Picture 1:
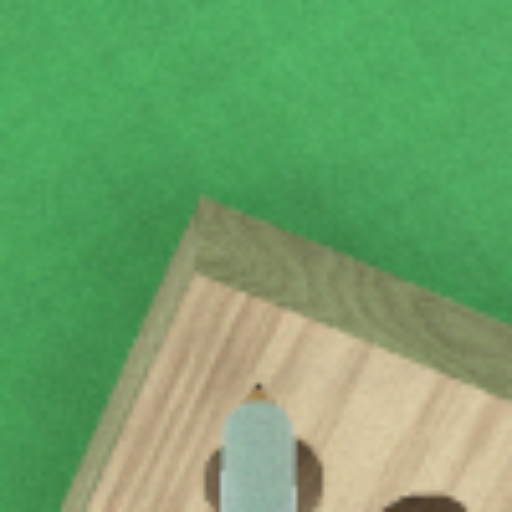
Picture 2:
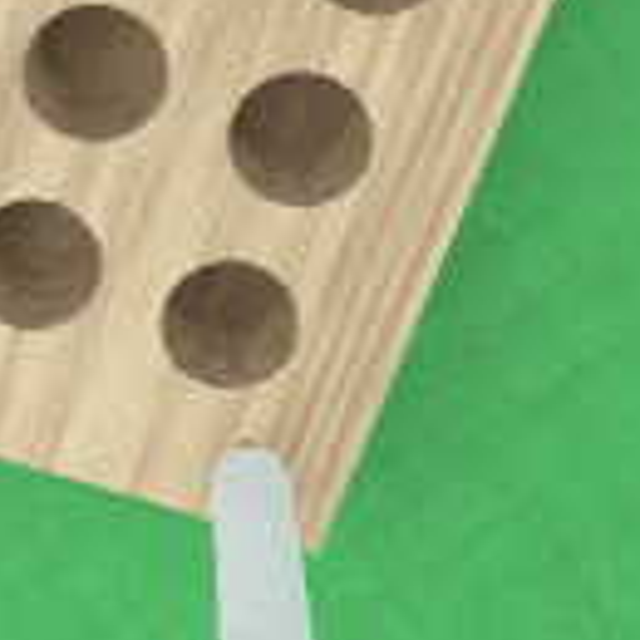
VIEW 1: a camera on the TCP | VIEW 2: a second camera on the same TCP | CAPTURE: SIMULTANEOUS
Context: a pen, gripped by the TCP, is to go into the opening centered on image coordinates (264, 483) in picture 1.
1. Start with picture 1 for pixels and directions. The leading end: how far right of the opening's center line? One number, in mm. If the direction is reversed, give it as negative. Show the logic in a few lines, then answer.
Leading end at (258, 387), opening at (264, 483)
Gap along the axis ≈ 0.3 mm
Pushed straight in, it lands at (258, 386)
Its miss has a component of 5.5 px left
Scale that way ≈ 9.26 px/mm
Offset = 5.5 / 9.26 = 0.6 mm
Final answer: -0.6
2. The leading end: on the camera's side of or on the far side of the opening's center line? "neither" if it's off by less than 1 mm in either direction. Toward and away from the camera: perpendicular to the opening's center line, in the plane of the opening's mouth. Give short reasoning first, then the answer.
Picture 1: leading end at (258, 387), opening at (264, 483)
Picture 2: leading end at (245, 440), opening at (230, 327)
Let g be the gap along the axis, d the offset away from picture 1's camera, and s the offset to the right in picture 1
s ≈ -0.6 mm
In picture 1 it looks -10.3 mm out along the axis: 0.48 g + 0.88 d = -10.3
In picture 2 it looks 11.4 mm out along the axis: 0.31 g - 0.95 d - 0.01 s = 11.4
Solving: g = 0.3 mm, d = -11.9 mm
Final answer: camera's side
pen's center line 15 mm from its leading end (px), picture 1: (258, 451)
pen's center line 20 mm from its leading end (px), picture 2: (254, 522)
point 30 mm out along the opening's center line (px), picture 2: (241, 439)
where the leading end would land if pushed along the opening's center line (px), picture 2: (245, 439)
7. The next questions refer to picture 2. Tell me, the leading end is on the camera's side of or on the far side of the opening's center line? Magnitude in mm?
11.9 mm to the far side
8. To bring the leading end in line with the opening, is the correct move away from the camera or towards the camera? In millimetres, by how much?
11.9 mm towards
